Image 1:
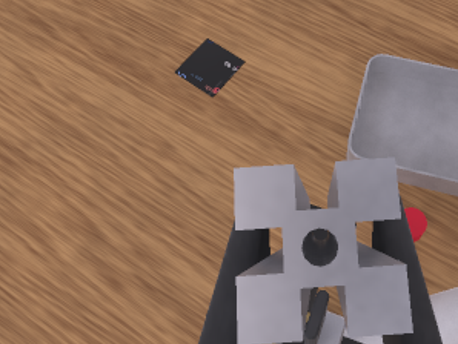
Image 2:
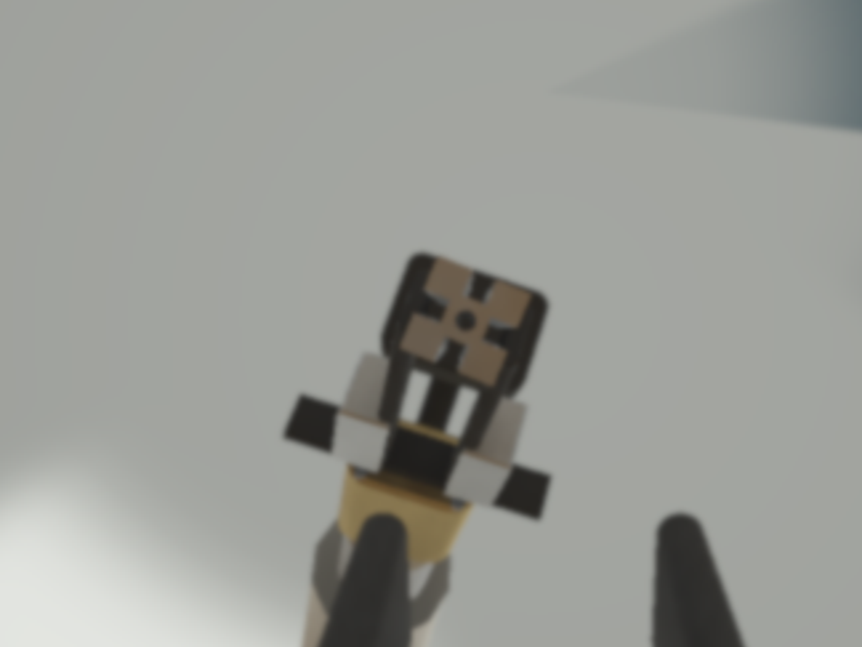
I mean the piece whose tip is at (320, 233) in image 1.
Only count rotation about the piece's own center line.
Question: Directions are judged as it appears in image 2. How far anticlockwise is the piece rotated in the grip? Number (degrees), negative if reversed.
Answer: -4
